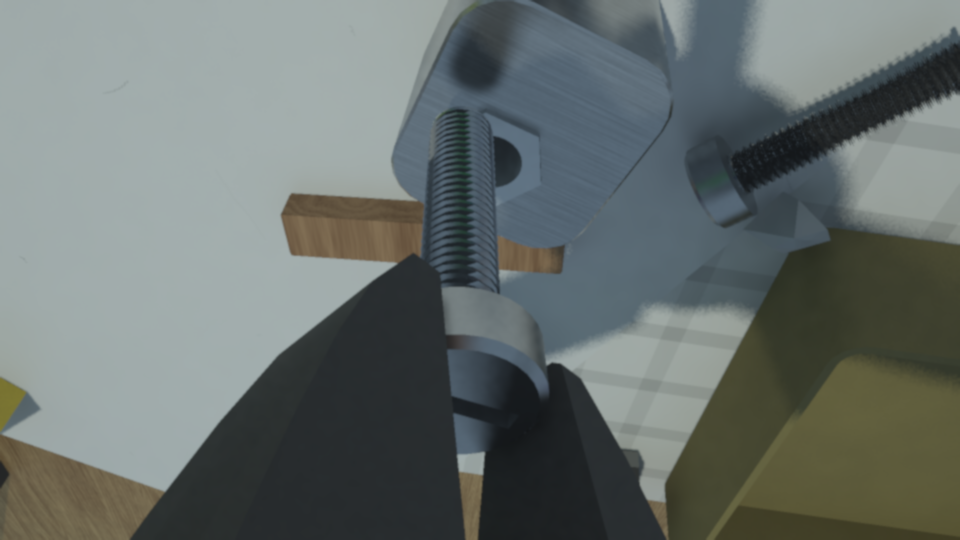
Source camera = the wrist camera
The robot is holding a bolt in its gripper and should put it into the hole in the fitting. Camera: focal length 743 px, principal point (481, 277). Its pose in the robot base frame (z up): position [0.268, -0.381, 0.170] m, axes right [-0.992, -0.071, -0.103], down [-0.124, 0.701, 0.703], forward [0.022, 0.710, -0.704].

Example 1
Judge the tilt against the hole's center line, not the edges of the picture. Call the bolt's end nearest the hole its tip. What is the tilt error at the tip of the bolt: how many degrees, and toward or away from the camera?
4° away from the camera
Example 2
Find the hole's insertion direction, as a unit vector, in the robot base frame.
[0.00, 0.00, -1.00]
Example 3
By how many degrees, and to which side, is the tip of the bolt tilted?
6° to the left
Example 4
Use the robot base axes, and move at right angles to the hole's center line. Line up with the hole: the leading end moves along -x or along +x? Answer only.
-x
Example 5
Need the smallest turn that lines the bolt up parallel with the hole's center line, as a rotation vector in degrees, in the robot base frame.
[-4, 6, 0]
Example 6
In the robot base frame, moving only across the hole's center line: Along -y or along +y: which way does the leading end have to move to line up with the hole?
+y
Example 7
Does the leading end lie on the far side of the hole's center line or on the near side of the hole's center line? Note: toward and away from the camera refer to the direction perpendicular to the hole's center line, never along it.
near side
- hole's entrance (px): (490, 162)
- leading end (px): (461, 133)
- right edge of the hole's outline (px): (521, 168)
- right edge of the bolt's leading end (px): (491, 137)
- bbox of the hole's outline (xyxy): [458, 135, 521, 187]
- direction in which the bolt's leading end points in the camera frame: [-0.01, -0.66, 0.75]
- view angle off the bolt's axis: 31 deg
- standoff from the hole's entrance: 10.2 mm
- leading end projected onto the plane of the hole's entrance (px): (467, 103)
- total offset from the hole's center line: 14.5 mm
